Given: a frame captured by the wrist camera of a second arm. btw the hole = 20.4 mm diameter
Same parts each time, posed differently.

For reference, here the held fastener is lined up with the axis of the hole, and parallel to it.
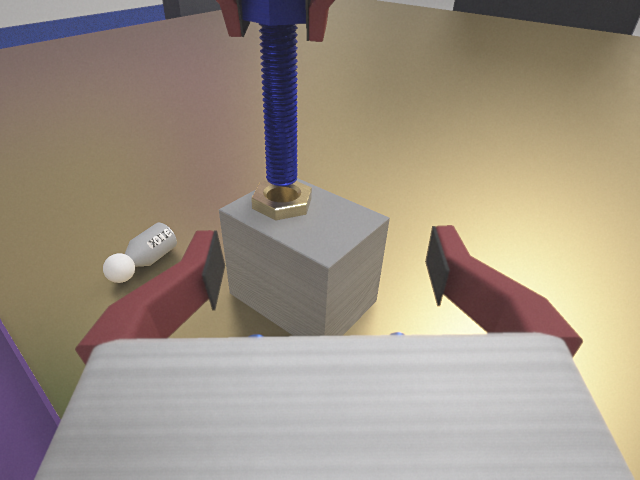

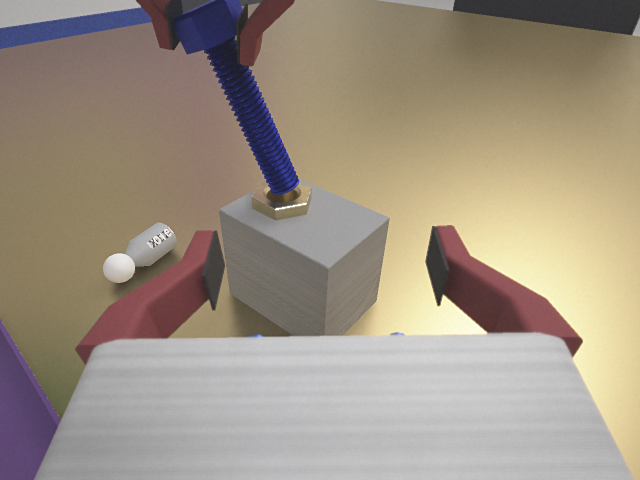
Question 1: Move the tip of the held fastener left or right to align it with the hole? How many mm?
2 mm left

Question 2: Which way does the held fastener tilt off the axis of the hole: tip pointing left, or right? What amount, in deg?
21° right
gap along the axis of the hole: 5 mm

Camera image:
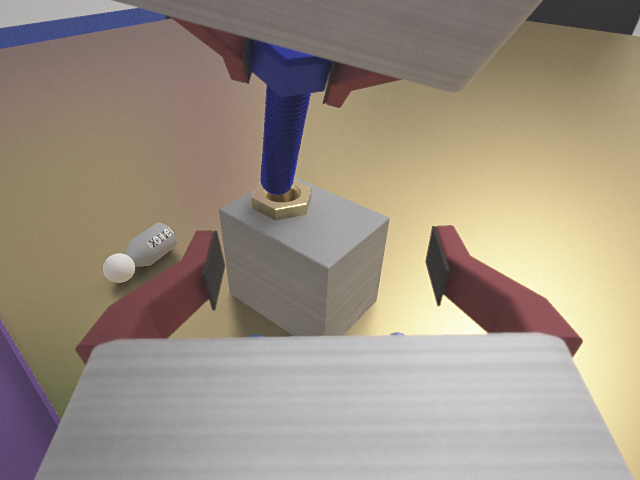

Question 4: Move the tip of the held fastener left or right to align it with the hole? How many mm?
3 mm right

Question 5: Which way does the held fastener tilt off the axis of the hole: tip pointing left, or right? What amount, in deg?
5° left
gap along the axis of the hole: 15 mm

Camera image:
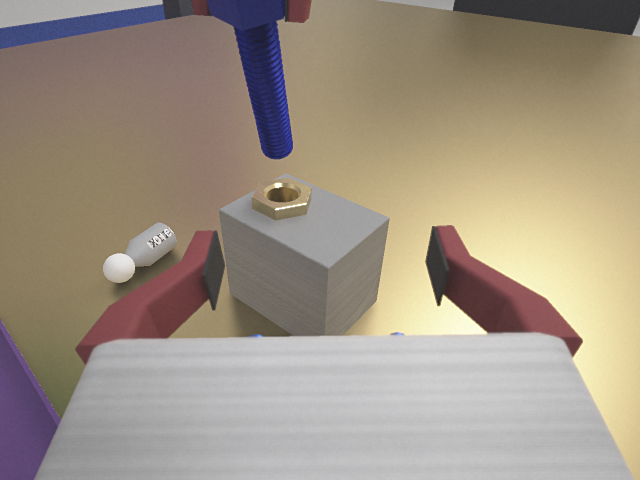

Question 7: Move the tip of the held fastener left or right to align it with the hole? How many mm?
2 mm right

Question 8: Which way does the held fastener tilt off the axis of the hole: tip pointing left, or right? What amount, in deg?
6° right
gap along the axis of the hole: 28 mm

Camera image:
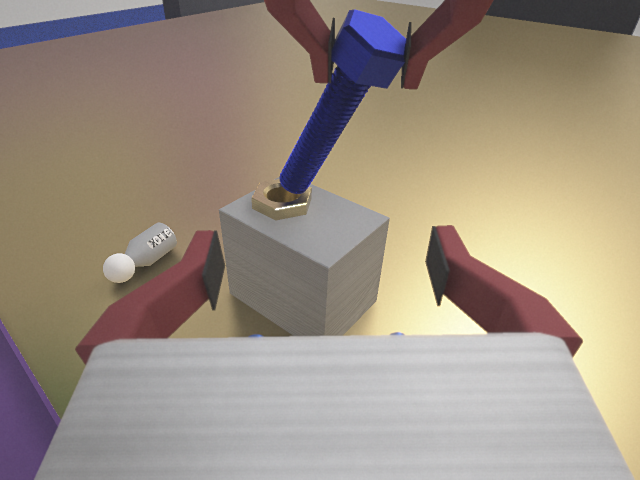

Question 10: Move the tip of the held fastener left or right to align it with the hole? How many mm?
7 mm left

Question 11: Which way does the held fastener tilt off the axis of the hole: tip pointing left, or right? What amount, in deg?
21° left
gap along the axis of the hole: 6 mm

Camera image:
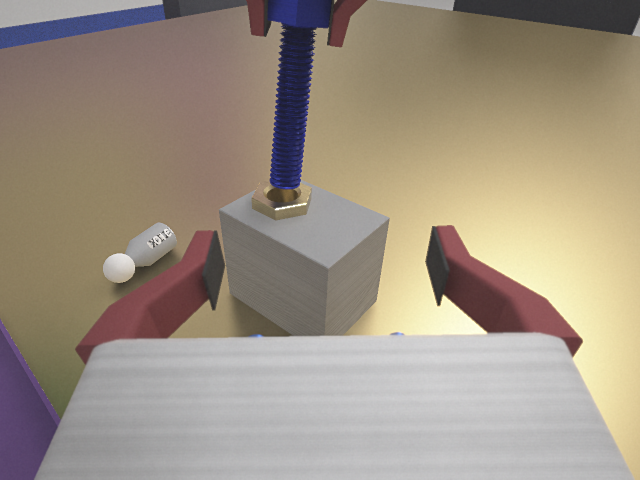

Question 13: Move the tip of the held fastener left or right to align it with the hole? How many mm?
2 mm left

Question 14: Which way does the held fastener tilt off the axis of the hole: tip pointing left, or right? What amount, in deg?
6° left
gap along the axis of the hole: 7 mm

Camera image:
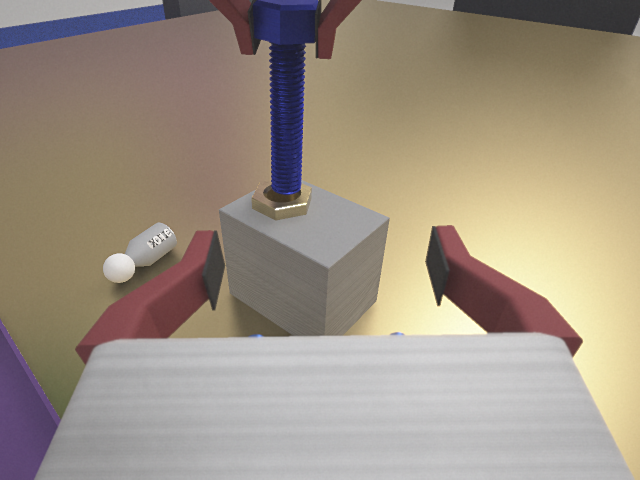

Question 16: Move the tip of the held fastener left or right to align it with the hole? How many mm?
3 mm left

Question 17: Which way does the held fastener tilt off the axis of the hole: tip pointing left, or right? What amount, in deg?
1° left
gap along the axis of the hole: 0 mm

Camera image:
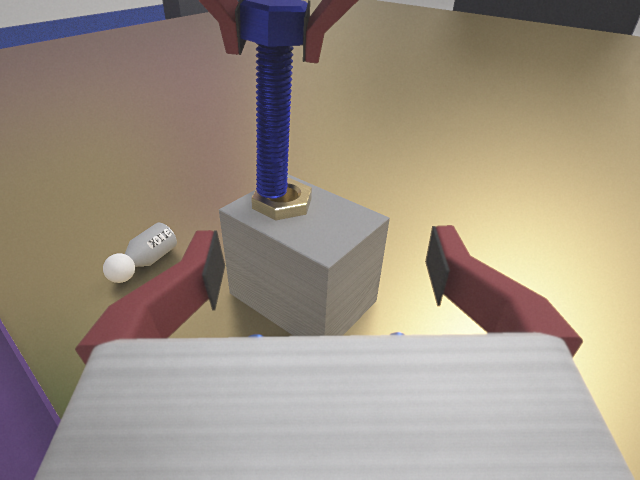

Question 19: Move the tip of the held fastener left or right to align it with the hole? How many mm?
7 mm right

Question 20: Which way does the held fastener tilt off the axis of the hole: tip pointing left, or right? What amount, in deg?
3° left
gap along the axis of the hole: 1 mm
